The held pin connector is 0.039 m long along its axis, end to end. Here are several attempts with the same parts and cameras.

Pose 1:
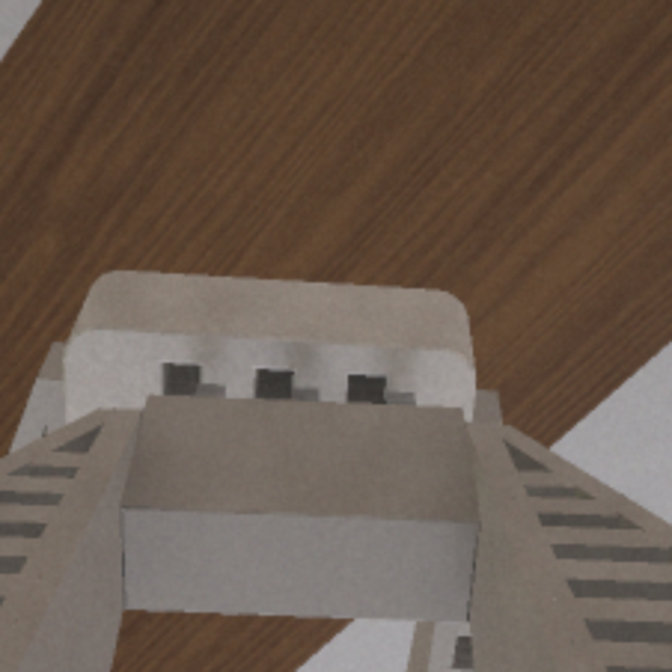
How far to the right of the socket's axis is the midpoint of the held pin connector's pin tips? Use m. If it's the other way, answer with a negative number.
0.0043
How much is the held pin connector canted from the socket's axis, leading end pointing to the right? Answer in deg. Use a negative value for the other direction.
-1
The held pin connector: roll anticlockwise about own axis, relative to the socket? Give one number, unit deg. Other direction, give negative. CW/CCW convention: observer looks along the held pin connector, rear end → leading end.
1
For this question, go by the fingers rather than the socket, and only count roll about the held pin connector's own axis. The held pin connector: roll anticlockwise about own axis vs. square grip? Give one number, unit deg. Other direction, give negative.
0
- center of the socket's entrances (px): x=273, y=389
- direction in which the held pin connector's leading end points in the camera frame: [0.02, -0.53, 0.85]
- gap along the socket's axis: 0.0027 m

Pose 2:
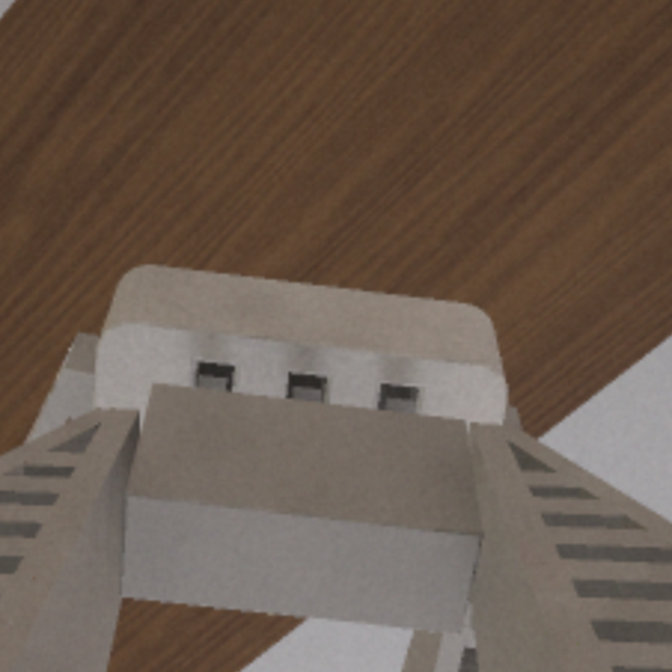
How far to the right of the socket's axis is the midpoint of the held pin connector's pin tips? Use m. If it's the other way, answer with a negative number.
0.0000
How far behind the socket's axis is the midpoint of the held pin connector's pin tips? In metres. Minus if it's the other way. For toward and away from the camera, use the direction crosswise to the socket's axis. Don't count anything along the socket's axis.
-0.0004
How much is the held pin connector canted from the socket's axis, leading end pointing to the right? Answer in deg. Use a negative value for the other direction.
0
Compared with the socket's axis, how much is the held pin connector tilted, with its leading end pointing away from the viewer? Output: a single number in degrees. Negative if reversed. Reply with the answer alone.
0
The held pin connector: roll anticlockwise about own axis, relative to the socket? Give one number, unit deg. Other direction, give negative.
0
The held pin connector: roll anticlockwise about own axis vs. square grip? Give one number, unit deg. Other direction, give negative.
-5
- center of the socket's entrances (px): x=305, y=394
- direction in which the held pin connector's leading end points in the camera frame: [0.02, -0.53, 0.85]
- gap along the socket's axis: 0.0028 m

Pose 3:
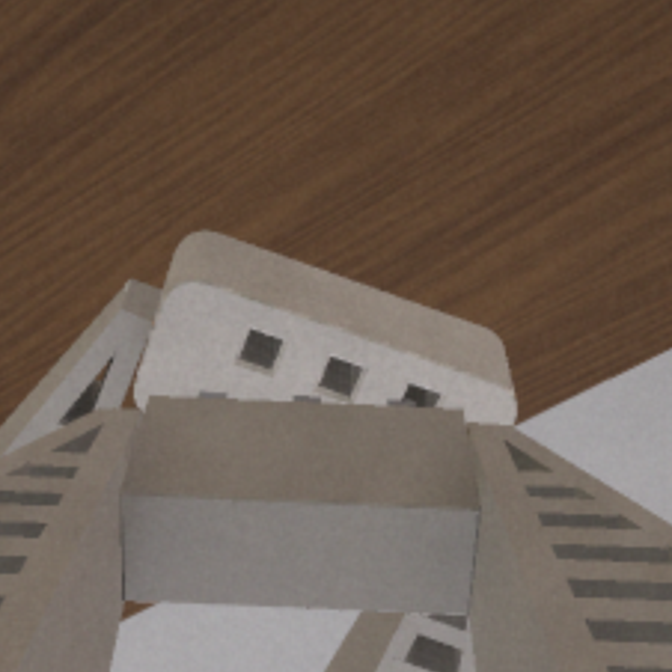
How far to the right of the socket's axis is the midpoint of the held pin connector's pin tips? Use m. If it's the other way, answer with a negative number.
-0.0045
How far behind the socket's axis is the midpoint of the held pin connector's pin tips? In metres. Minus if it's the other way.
-0.0054
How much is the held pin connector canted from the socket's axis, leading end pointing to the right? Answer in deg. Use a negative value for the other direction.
0
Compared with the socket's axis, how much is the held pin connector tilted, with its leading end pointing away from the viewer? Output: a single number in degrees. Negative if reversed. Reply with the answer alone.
4
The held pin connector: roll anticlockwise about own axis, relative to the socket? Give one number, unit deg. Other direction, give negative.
18
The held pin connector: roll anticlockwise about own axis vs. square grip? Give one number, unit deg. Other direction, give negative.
0
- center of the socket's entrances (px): x=340, y=378
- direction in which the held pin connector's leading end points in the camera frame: [0.02, -0.47, 0.88]
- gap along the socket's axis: 0.0204 m

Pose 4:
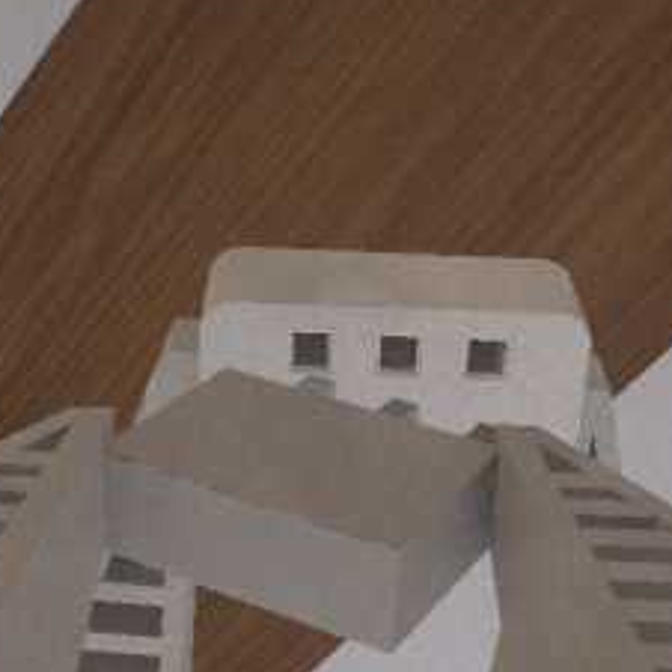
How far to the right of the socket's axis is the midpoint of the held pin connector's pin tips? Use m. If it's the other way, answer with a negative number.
0.0002
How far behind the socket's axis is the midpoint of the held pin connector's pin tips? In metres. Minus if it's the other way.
0.0003
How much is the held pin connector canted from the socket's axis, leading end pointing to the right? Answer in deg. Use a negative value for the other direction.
29
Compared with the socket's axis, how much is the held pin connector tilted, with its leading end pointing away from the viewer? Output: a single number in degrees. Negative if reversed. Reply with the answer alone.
5
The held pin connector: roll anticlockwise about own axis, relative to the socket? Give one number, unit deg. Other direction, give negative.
0
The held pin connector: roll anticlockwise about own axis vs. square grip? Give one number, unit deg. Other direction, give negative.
0
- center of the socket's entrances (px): x=398, y=355
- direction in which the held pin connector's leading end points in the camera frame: [0.50, -0.44, 0.75]
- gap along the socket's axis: 0.0170 m
